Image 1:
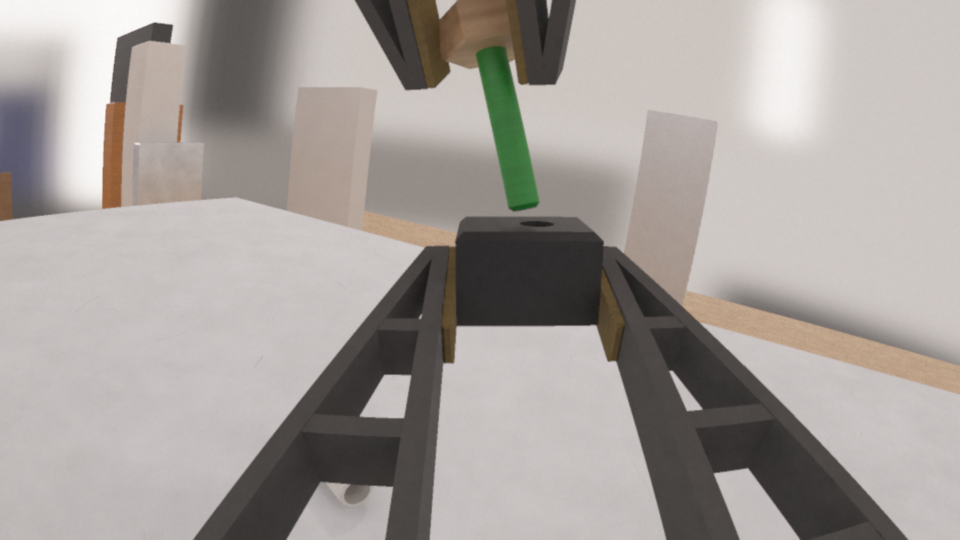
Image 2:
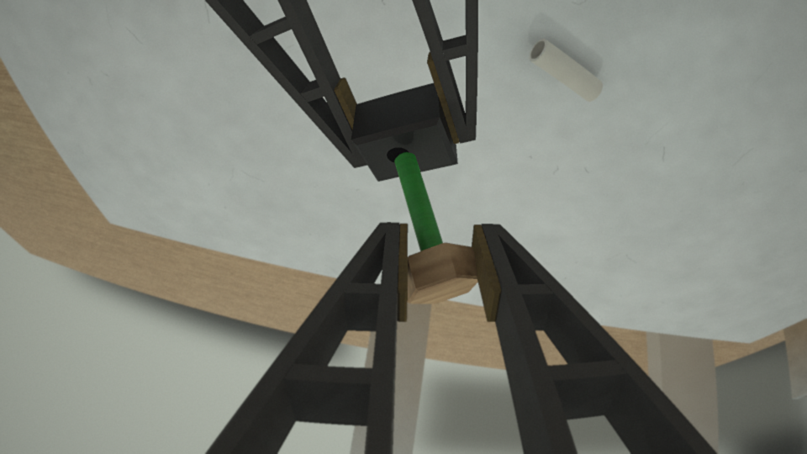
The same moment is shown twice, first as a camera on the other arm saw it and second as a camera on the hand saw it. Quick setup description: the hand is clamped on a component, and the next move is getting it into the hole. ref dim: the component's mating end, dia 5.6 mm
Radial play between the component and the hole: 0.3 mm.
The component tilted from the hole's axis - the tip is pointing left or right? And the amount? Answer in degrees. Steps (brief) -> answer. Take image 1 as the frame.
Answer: Tip at (524, 209)
30 mm back along its center line: (489, 48)
If it were straight, that would be at (526, 36)
The difference has a component of 37.6 px left
At about 5.74 px/mm, that's 37.6 / 5.74 = 6.6 mm
Its rear end leans asin(6.6 / 30) = 13° that way, so its tip points right
Final answer: Right, 13°

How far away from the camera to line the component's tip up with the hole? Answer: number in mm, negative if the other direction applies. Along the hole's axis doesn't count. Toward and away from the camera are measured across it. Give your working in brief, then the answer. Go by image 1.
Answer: Image 1: tip at (524, 209), hole at (537, 223)
Image 2: tip at (404, 157), hole at (398, 155)
Let g be the gap along the axis, d the offset away from image 1's camera, and s the offset to the right in image 1
s ≈ -2.2 mm
In image 1 it looks 2.4 mm out along the axis: 0.99 g + 0.17 d = 2.4
In image 2 it looks 0.4 mm out along the axis: 0.73 g + 0.66 d + 0.19 s = 0.4
Solving: g = 2.7 mm, d = -1.8 mm
Final answer: 1.8

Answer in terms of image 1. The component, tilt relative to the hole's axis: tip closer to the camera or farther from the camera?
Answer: Closer

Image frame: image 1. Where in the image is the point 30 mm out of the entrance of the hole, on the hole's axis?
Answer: (538, 53)

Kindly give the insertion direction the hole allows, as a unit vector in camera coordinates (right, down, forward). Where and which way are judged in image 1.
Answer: [0.00, 0.97, 0.26]

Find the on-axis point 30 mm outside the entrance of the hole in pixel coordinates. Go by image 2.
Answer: (395, 252)

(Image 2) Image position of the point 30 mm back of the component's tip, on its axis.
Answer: (436, 262)

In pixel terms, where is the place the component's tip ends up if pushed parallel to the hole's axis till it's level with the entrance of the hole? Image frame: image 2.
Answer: (404, 149)

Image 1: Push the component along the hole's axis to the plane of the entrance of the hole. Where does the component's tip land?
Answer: (524, 225)

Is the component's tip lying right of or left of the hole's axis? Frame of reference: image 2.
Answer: Right

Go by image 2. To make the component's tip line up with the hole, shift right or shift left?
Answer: Left
